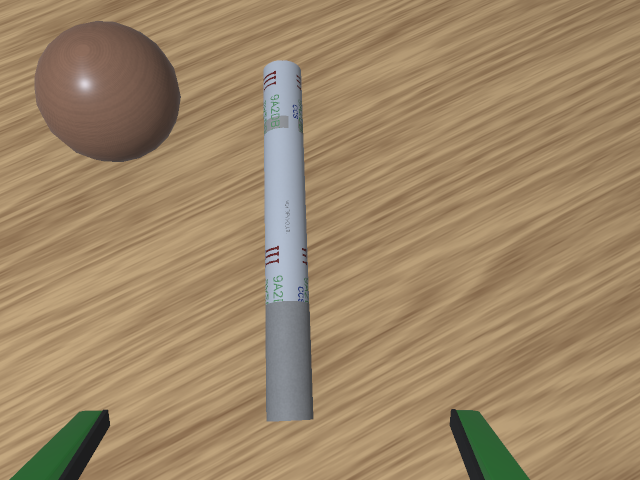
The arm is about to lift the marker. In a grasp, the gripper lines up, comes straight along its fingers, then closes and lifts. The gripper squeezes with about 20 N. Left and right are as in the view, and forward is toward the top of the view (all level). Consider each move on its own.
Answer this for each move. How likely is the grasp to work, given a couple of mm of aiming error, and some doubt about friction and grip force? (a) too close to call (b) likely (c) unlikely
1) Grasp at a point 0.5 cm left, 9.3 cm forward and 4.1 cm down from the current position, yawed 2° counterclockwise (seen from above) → a
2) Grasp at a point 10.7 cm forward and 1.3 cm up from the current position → c
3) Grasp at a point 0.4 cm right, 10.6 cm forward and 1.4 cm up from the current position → c
